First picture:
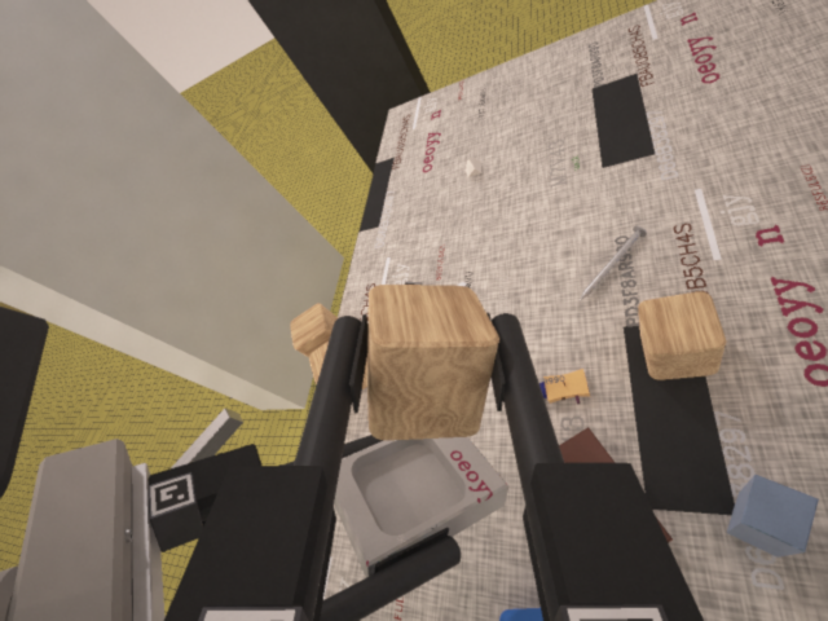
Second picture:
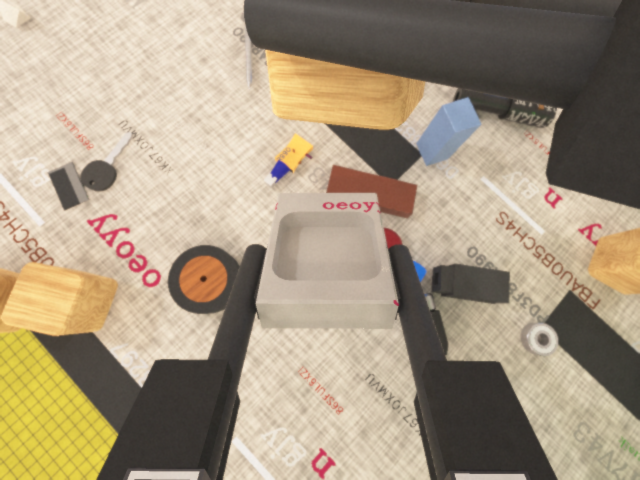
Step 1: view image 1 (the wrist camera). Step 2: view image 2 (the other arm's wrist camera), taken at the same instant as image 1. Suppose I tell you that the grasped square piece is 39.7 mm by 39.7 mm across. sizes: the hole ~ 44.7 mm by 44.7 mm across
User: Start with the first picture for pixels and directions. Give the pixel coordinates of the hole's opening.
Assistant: (407, 478)

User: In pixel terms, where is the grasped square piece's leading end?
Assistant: (419, 401)

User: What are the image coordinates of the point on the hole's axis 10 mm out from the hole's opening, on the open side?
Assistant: (407, 464)

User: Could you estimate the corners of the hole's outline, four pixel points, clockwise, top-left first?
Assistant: (345, 462), (424, 427), (473, 494), (386, 543)

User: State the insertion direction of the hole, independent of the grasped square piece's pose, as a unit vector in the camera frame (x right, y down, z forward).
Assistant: [-0.02, 0.83, 0.56]

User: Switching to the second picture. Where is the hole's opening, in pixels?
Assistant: (326, 242)

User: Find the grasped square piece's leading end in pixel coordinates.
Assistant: (351, 106)

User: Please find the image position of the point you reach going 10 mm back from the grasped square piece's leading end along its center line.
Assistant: (352, 71)

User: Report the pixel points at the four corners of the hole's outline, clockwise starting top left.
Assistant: (281, 211), (372, 211), (384, 280), (269, 280)

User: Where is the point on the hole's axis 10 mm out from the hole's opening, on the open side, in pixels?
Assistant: (326, 224)

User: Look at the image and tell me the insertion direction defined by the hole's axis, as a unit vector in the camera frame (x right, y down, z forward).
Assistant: [0.00, 0.74, 0.68]

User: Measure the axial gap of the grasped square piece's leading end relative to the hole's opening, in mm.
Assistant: 57.7

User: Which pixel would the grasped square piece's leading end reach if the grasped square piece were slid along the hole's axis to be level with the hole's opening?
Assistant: (344, 241)

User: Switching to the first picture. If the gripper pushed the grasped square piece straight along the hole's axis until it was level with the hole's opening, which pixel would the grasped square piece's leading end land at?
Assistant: (417, 490)

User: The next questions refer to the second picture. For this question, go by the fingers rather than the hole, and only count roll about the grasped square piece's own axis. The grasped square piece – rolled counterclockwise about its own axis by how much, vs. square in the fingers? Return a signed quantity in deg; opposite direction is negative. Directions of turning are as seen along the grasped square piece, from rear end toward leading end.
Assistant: 8

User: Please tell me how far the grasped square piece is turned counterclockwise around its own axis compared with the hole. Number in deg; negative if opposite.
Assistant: -23

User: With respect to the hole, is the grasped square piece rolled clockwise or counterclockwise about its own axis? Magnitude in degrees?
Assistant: 23° clockwise

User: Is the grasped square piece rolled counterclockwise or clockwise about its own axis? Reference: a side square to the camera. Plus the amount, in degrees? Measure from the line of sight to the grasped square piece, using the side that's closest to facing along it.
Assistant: 19° clockwise

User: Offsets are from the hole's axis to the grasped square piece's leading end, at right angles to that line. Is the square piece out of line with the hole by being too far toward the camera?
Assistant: No

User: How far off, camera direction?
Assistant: 1.0 mm too far from the camera.

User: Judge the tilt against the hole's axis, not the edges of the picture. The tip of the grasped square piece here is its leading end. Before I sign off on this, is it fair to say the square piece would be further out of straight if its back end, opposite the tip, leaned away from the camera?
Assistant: Yes

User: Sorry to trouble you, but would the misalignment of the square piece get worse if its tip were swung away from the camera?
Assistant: No

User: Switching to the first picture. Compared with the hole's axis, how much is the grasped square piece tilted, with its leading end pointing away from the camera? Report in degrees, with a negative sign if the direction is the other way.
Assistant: -4

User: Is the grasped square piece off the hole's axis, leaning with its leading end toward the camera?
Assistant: Yes
